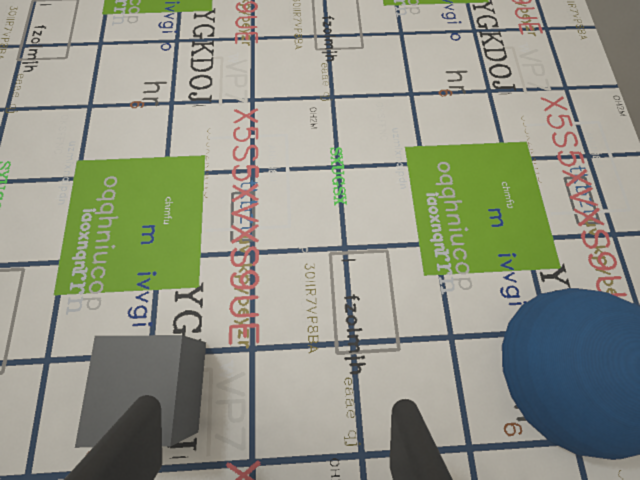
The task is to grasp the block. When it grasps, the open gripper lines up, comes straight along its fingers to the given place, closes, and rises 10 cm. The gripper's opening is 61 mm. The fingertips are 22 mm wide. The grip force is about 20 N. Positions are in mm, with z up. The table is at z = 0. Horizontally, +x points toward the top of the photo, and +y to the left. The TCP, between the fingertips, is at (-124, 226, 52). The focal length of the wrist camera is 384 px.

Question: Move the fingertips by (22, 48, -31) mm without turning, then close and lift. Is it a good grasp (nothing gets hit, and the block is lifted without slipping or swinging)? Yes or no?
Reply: Yes
